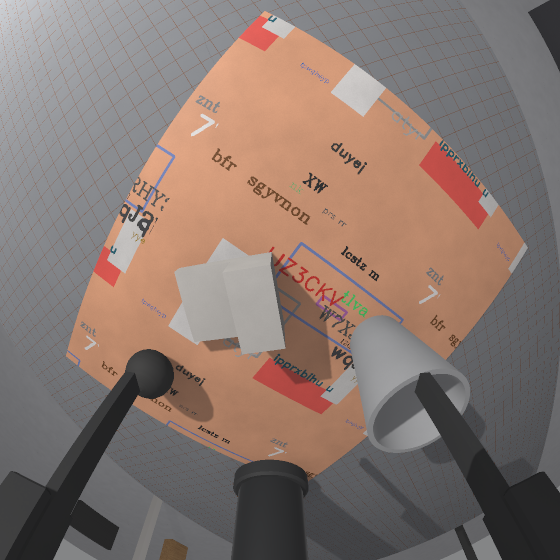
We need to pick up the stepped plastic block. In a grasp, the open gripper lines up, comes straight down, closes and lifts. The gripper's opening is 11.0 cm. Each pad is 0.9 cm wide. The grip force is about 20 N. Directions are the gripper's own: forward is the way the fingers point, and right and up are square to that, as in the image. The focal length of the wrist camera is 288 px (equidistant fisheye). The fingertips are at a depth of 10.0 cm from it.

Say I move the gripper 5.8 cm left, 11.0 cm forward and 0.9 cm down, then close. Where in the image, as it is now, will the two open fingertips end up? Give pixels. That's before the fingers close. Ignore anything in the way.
(134, 300) and (273, 302)

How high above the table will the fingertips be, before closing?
1.5 cm

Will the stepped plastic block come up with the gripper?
No

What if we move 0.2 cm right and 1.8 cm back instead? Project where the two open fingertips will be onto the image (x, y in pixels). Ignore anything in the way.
(123, 411) and (440, 410)

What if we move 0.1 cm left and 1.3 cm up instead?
(129, 352) and (422, 353)

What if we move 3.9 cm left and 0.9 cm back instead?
(56, 379) and (324, 404)

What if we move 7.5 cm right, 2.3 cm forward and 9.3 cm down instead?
(310, 476) and (461, 452)
